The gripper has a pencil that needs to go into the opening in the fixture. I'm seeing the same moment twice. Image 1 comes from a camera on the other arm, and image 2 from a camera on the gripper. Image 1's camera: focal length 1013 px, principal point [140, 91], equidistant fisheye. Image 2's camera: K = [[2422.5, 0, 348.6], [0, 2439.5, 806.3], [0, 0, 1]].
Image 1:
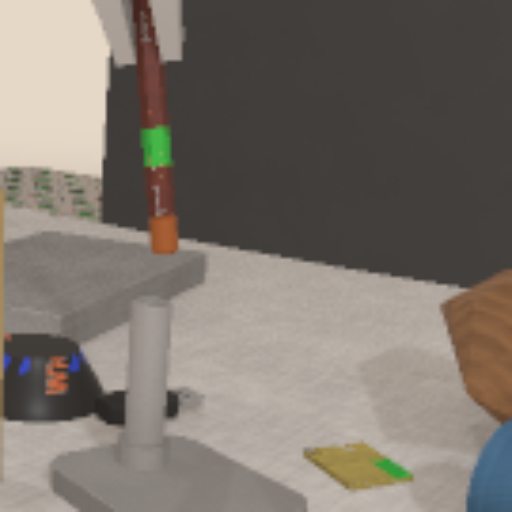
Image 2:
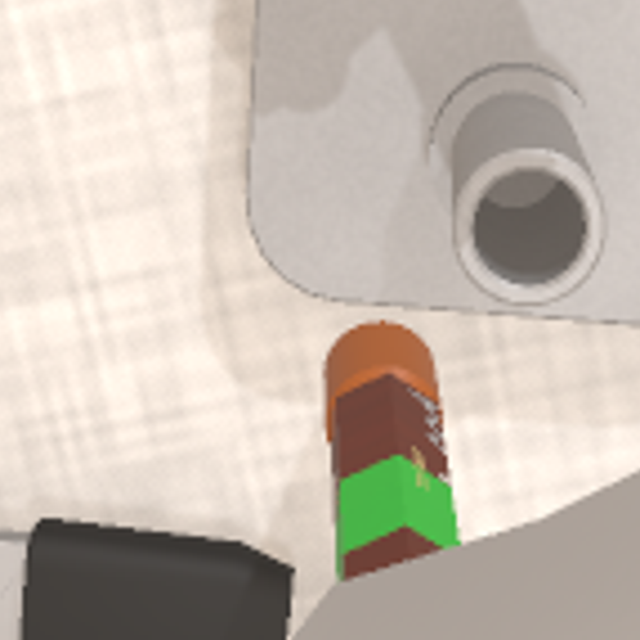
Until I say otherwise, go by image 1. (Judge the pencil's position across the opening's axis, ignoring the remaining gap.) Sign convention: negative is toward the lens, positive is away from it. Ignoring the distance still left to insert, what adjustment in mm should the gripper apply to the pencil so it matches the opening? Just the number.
-13.8
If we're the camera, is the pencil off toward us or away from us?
away from us
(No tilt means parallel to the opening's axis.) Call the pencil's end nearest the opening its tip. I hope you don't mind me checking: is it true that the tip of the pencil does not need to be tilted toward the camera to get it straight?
Yes
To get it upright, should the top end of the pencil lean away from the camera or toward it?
toward
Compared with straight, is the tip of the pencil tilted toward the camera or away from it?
The tip is tilted 4° toward the camera.
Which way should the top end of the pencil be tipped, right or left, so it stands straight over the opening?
It should be tipped right.
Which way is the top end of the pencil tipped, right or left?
It's tipped left.
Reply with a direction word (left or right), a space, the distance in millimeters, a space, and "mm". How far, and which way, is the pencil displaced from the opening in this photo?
right 3.0 mm
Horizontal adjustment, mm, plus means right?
-3.0 mm
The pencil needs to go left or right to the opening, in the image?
Left
